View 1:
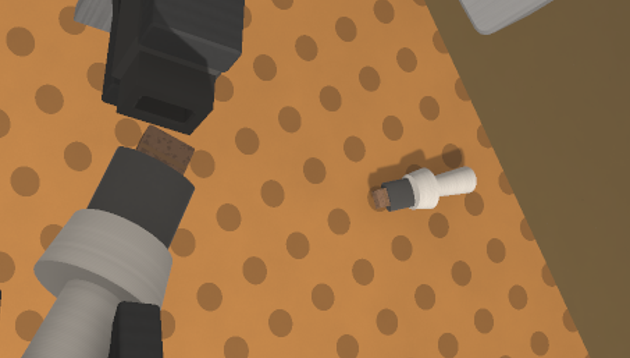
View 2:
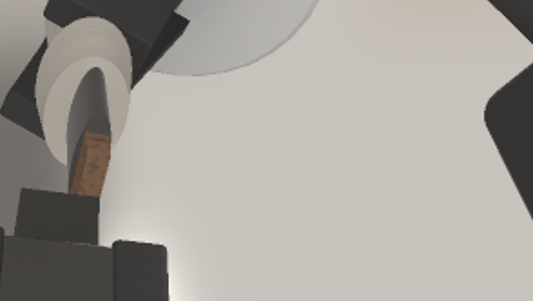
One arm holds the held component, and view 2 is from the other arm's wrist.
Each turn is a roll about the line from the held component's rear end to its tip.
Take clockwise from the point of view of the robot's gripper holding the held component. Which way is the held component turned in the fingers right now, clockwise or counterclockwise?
clockwise
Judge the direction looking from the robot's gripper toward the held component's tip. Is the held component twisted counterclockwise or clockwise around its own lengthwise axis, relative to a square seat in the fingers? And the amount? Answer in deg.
clockwise, 8.8 deg
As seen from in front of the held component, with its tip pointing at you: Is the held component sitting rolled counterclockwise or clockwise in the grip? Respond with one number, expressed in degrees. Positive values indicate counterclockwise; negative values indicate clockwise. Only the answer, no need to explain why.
8.8
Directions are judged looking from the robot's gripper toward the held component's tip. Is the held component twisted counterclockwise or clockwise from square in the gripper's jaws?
clockwise
